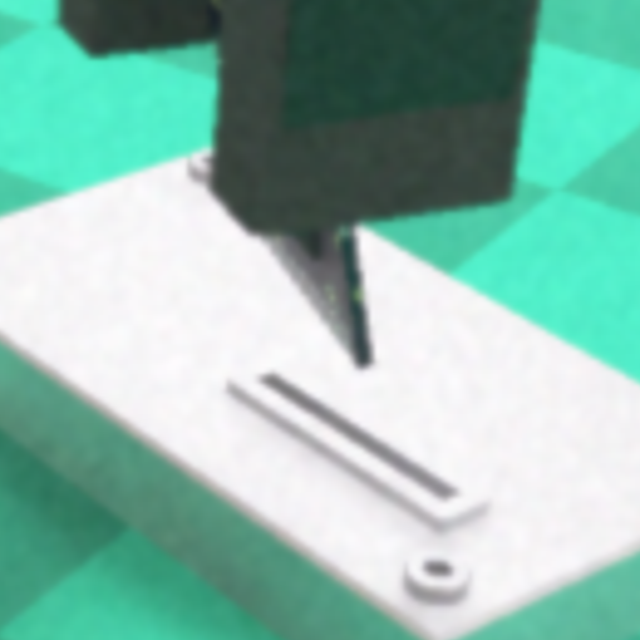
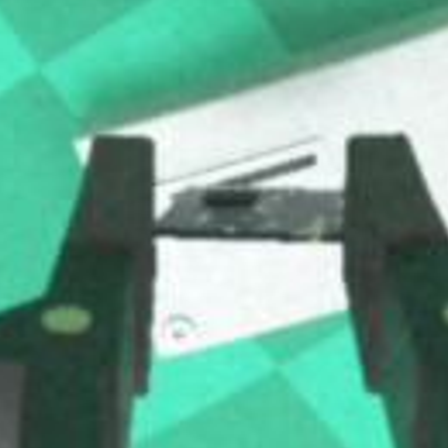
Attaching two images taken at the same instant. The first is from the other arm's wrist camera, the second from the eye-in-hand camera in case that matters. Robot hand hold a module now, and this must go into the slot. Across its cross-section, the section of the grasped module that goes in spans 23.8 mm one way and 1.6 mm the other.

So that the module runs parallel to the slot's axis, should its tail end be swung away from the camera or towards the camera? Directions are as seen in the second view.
Away

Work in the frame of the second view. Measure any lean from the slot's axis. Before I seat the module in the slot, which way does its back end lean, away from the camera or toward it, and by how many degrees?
Toward the camera, by 17 degrees.

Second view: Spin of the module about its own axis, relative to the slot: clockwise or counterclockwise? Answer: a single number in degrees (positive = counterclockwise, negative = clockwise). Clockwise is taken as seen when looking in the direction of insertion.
-18

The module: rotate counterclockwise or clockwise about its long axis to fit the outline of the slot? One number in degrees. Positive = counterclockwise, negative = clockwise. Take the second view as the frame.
18

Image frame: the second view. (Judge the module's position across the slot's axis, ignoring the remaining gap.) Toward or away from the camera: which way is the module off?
Toward the camera

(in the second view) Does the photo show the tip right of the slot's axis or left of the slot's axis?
Right

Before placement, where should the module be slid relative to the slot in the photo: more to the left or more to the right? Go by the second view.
It should be slid more to the left.

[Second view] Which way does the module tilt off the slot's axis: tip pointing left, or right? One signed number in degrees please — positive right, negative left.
5
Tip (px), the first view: [307, 290]
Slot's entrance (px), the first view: [354, 433]
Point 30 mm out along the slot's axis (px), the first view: [389, 136]
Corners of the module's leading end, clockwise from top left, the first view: [243, 219], [259, 213], [376, 367], [359, 374]
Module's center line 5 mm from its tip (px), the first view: [300, 248]
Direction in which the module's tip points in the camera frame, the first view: [0.23, 0.73, 0.65]
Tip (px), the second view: [266, 191]
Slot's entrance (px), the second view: [243, 180]
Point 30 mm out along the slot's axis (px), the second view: [249, 267]
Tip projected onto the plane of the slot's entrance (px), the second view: [262, 154]
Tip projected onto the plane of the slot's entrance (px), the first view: [293, 424]
